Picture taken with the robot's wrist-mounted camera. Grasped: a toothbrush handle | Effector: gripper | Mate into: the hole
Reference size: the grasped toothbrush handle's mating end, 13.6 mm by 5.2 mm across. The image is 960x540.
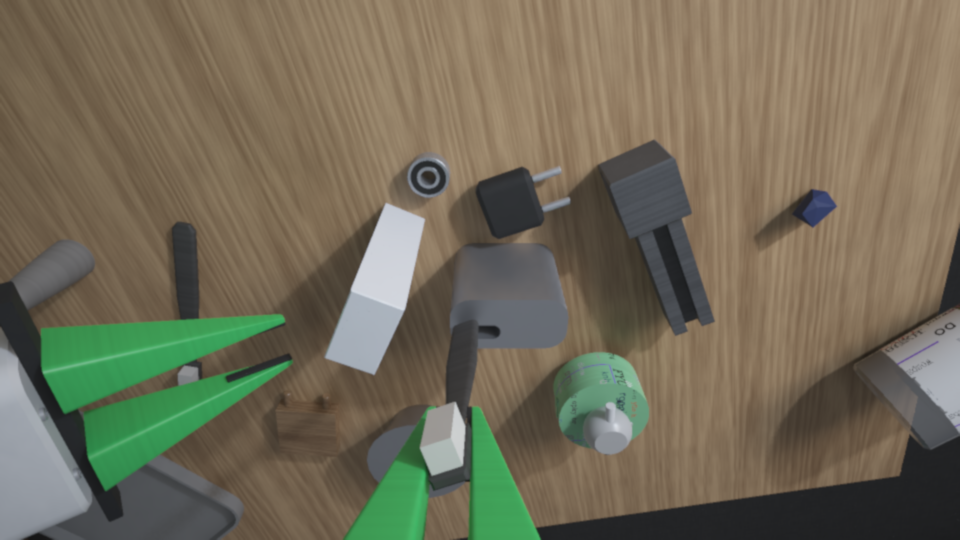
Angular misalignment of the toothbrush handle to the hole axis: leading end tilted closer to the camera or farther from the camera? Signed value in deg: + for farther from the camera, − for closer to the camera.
17
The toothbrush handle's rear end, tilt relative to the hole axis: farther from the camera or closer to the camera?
Closer
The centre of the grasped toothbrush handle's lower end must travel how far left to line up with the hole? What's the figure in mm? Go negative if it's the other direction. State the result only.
-10
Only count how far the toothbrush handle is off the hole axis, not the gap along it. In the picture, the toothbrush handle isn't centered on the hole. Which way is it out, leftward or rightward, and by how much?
Leftward, 10 mm
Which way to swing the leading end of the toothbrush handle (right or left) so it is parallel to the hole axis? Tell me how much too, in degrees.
Left, 1°
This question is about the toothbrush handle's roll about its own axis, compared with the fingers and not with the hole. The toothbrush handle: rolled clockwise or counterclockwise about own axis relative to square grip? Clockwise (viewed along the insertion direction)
Counterclockwise
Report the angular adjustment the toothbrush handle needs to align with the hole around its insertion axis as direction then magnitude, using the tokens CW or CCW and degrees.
CW 20
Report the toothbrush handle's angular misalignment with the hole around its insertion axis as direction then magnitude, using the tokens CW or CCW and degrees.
CCW 20
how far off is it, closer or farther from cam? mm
closer, 5 mm
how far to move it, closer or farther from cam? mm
farther, 5 mm
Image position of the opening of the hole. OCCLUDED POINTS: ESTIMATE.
x=484, y=332
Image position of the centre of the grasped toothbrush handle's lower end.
x=465, y=324
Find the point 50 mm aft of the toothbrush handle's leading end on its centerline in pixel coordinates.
x=461, y=362
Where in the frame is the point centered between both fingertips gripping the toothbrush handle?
x=454, y=410
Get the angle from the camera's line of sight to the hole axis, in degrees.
36°
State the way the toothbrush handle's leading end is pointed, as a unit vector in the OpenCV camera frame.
[0.01, -0.22, 0.98]
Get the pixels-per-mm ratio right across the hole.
1.9
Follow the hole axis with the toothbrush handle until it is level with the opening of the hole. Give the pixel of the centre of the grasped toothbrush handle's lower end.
x=465, y=323
